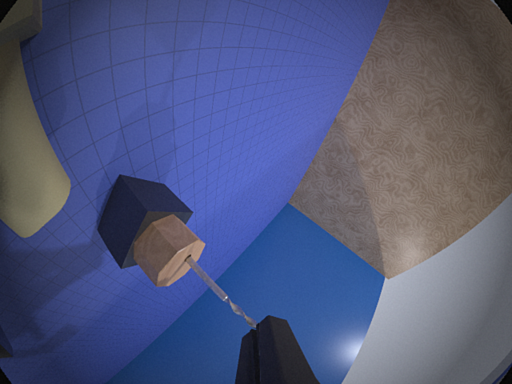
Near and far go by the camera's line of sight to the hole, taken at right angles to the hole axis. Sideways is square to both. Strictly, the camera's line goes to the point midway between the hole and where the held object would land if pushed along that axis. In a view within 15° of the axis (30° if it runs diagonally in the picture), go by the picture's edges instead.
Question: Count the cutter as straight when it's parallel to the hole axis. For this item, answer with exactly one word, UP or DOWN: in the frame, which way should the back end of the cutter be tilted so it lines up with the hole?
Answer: UP

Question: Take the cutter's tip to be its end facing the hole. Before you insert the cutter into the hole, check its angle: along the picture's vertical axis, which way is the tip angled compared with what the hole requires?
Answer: Up
